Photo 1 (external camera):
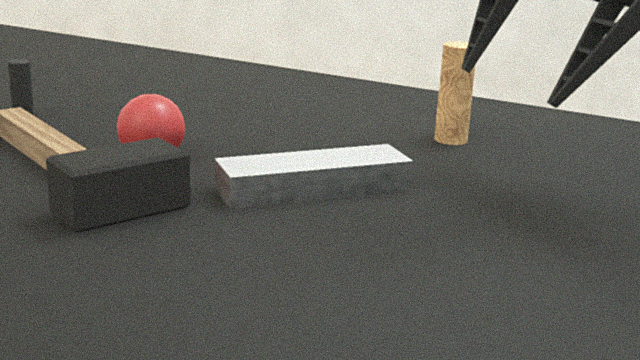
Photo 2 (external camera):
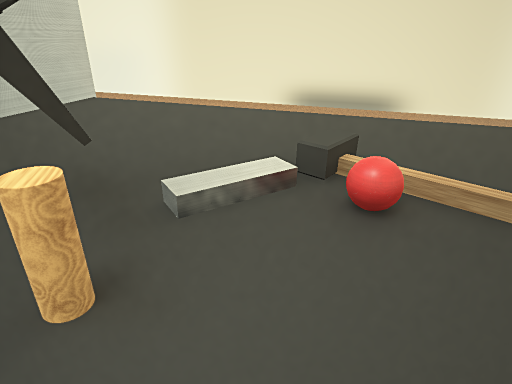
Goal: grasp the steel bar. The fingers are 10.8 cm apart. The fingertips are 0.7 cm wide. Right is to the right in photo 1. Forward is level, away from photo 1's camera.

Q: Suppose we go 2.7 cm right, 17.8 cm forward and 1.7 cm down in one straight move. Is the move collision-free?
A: No
